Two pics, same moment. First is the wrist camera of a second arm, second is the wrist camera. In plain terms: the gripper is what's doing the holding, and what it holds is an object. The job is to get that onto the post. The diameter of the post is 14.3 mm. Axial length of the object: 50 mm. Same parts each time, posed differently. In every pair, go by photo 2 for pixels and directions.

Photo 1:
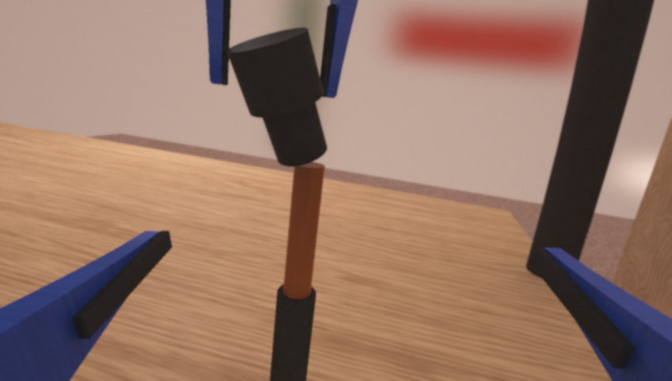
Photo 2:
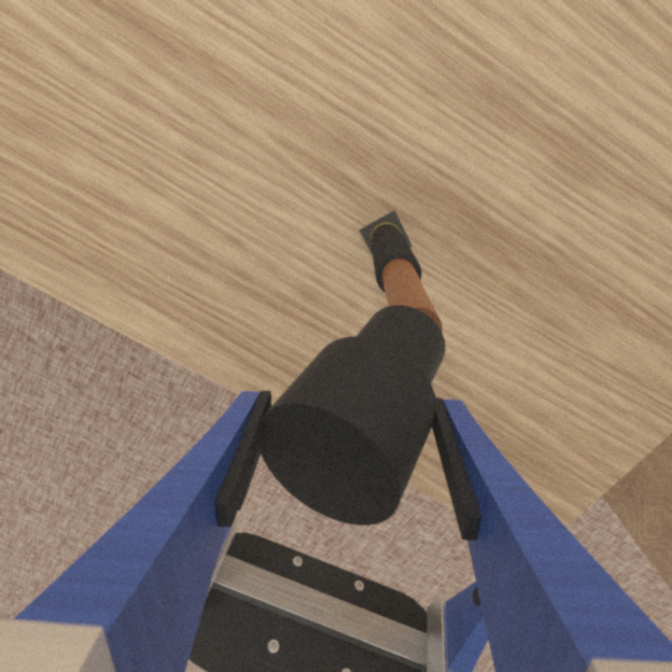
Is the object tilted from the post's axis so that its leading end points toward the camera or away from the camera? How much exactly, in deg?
Toward, 2.7 degrees
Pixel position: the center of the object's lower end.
(404, 341)

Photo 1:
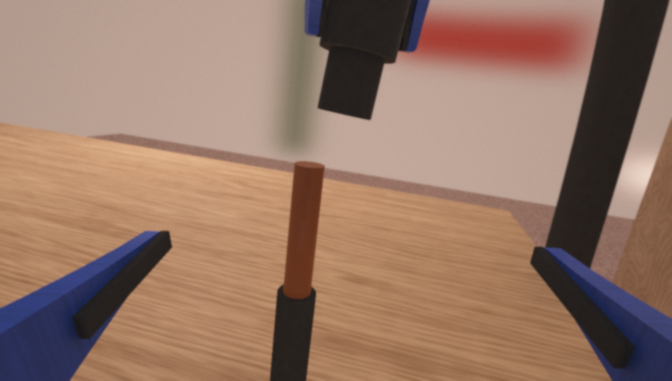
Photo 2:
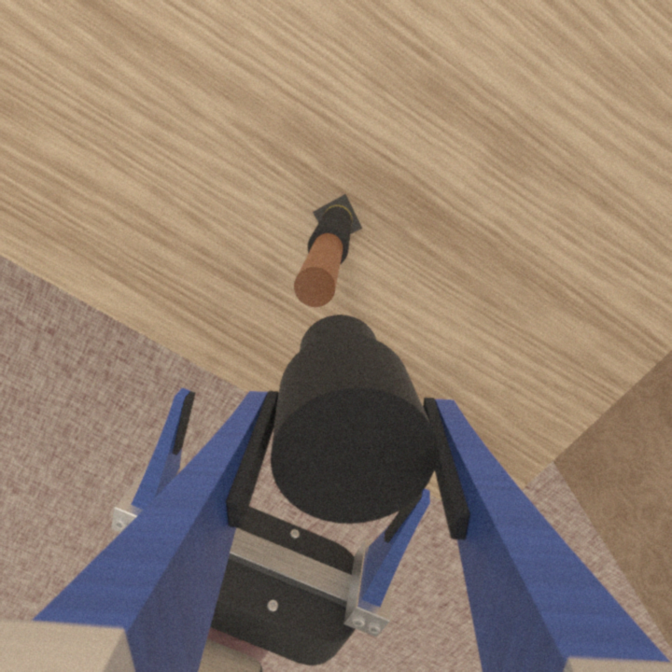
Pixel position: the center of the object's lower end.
(339, 351)

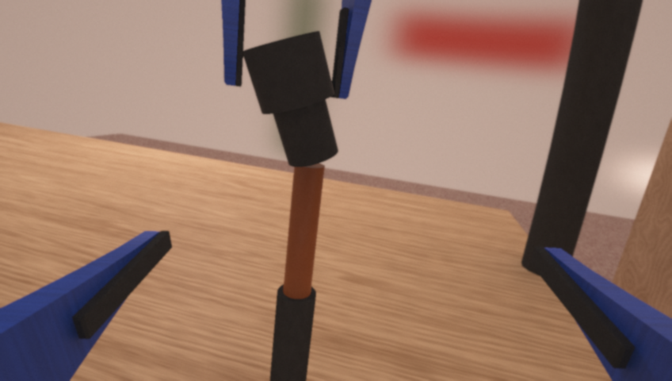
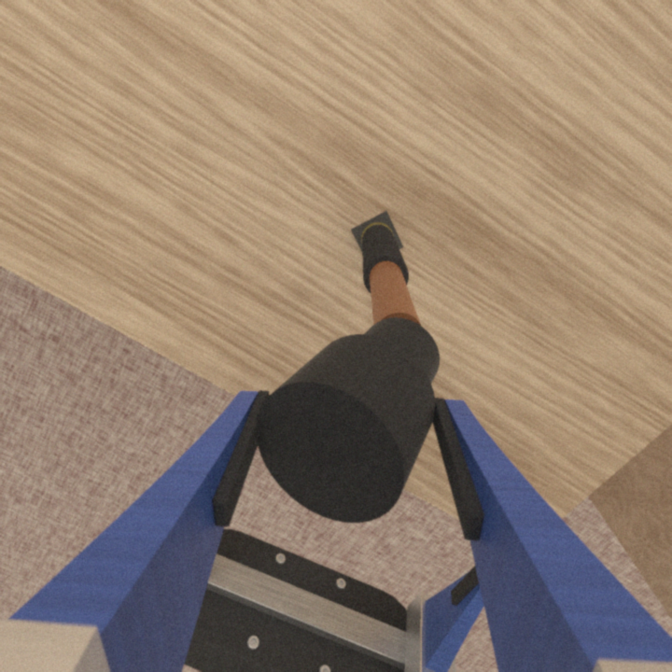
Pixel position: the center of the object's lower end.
(399, 355)

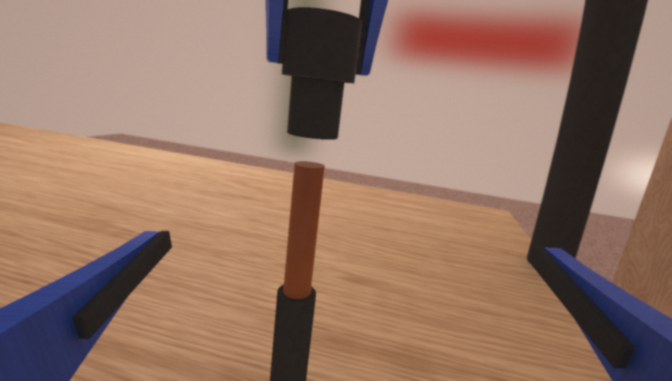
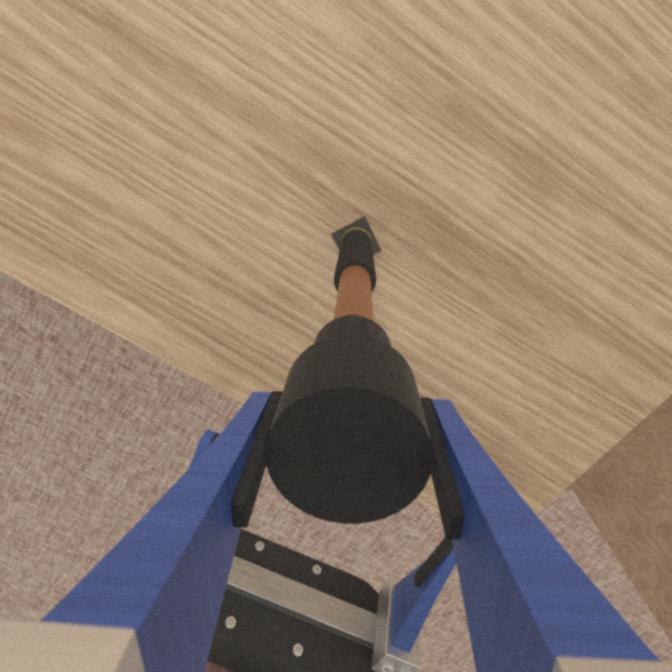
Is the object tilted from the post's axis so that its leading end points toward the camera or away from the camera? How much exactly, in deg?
0.0 degrees
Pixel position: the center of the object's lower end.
(352, 351)

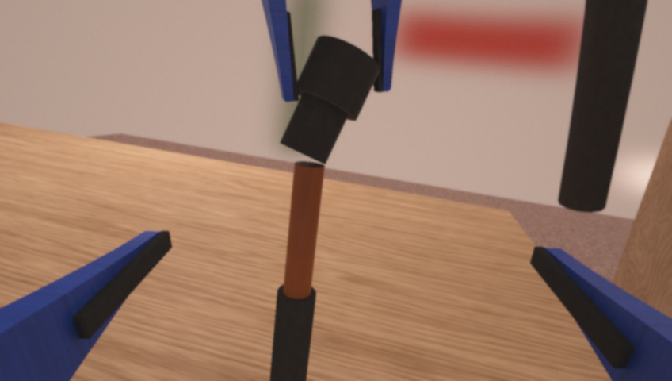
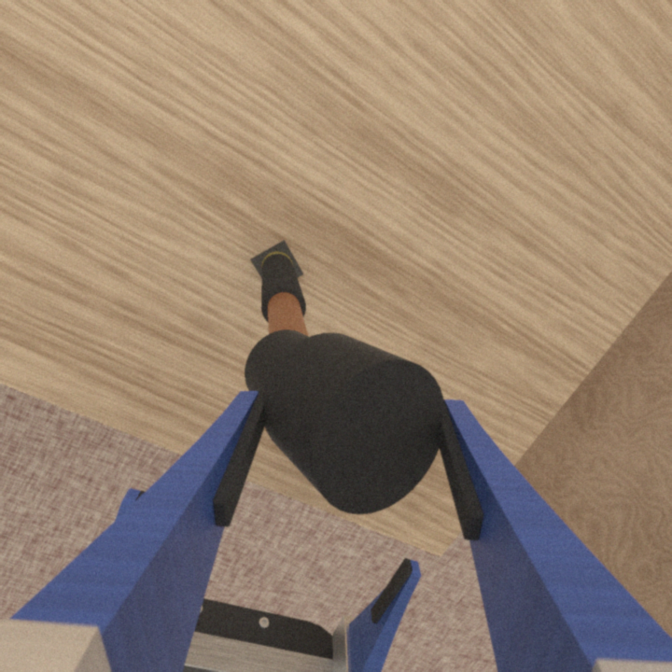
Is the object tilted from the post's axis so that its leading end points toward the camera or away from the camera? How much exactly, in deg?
Away, 3.3 degrees
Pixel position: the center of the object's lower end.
(282, 368)

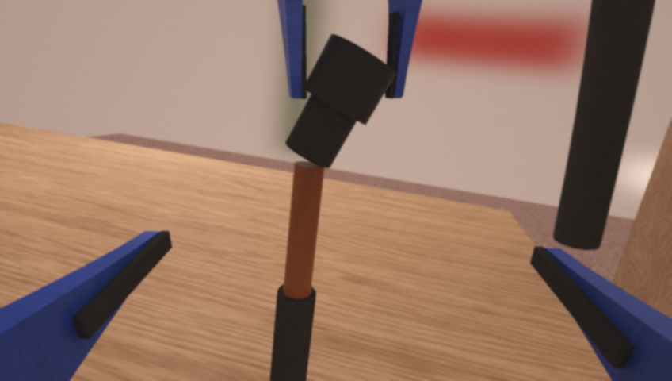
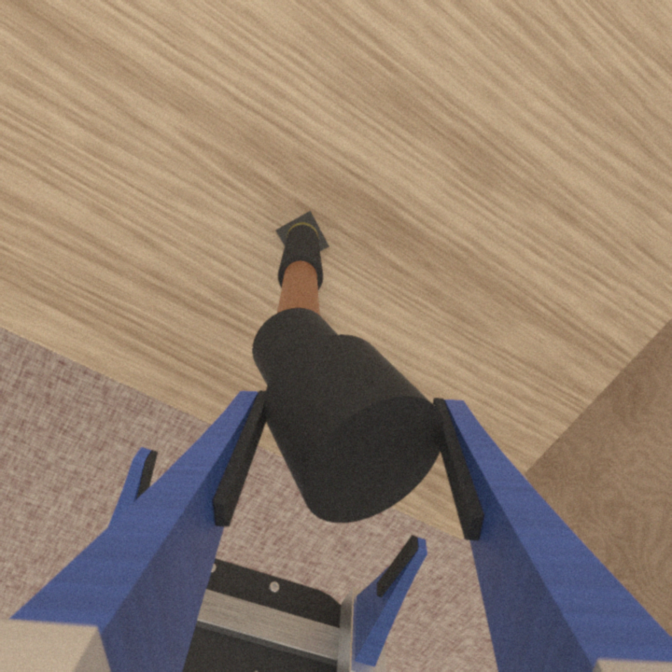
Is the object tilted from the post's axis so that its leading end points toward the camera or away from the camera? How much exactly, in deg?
Toward, 5.6 degrees
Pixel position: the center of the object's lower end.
(291, 344)
